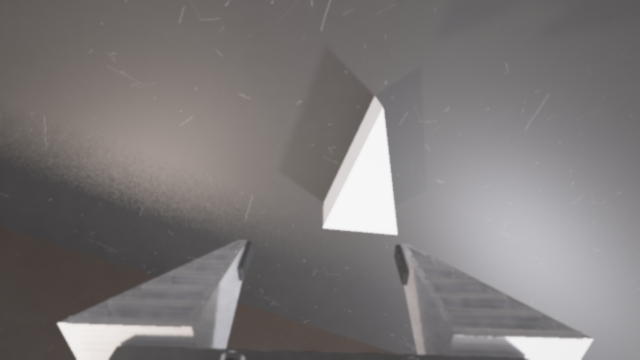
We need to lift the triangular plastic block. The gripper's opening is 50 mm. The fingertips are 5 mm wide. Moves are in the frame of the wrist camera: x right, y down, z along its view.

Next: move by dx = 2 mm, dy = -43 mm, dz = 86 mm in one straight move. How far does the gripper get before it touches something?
About 85 mm

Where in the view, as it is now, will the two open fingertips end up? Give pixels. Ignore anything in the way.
[286, 149] and [364, 151]

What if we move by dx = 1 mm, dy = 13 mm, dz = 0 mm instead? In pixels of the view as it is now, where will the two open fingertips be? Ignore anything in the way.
[254, 282] and [396, 286]

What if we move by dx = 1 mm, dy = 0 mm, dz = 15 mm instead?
[263, 238] and [388, 241]

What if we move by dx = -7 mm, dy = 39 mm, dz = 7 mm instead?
[237, 344] and [370, 348]

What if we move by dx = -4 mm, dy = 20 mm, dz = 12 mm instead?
[249, 290] and [376, 293]
